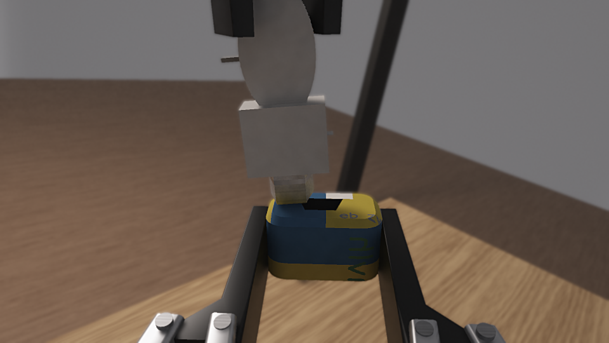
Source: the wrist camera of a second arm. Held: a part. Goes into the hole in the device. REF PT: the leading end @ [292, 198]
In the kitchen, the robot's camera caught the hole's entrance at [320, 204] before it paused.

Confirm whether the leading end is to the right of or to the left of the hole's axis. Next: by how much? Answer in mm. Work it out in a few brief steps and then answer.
Leading end at [292, 198], hole at [320, 204]
Gap along the axis ≈ 1.3 mm
Pushed straight in, it lands at [292, 201]
Its miss has a component of 28.4 px to the left
Scale that way ≈ 2.76 px/mm
Offset = 28.4 / 2.76 = 10.3 mm
Answer: left, 10.3 mm

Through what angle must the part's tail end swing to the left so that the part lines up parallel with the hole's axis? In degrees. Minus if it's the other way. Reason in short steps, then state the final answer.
Leading end at [292, 198]
50 mm back along its center line: [278, 57]
If it were straight, that would be at [289, 57]
The difference has a component of 11.4 px to the left
At about 3.13 px/mm, that's 11.4 / 3.13 = 3.6 mm
Its tail end leans asin(3.6 / 50) = 4° that way, so its leading end points to the right
Answer: -4
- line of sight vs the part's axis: 64°
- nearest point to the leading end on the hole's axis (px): [320, 200]
